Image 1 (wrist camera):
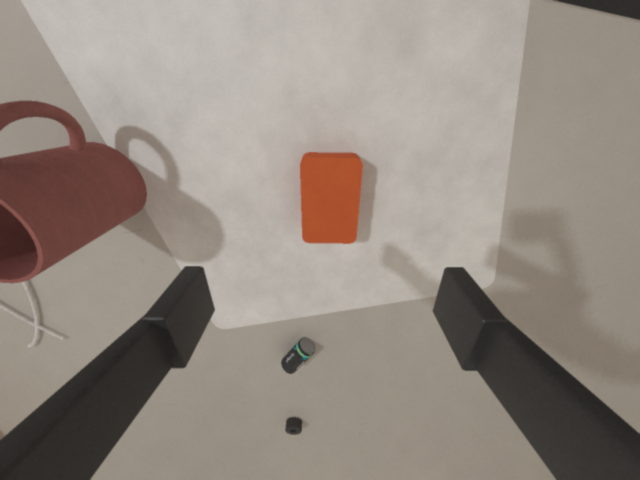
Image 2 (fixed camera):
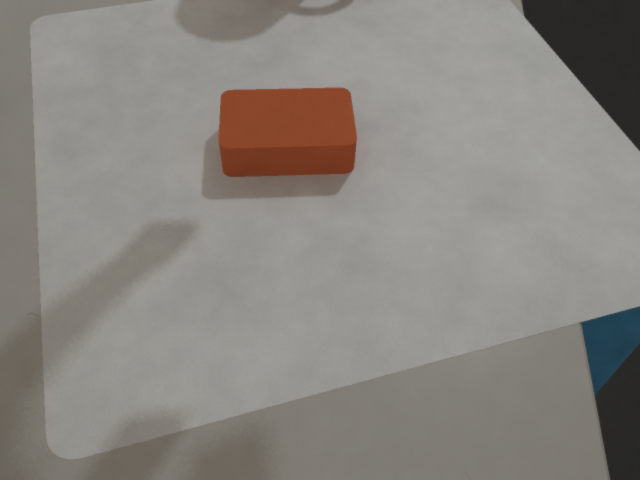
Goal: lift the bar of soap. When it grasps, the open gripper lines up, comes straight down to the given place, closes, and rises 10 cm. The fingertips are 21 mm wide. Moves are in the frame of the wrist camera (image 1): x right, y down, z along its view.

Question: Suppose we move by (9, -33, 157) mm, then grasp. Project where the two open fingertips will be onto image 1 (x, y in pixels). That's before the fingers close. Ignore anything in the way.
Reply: (283, 228) and (376, 228)

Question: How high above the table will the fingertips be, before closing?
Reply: 9 mm

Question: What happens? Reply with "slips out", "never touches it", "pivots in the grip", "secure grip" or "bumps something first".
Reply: secure grip

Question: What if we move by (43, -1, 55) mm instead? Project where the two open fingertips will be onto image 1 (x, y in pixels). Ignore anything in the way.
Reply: (313, 271) and (465, 271)

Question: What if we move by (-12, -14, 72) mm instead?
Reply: (237, 250) and (373, 250)

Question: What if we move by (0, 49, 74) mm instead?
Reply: (254, 338) and (389, 338)

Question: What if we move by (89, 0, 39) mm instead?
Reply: (394, 276) and (562, 277)

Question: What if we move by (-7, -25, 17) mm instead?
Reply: (209, 232) and (406, 232)

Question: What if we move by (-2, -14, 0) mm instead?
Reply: (205, 256) and (432, 257)

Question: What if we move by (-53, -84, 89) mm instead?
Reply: (191, 158) and (315, 157)
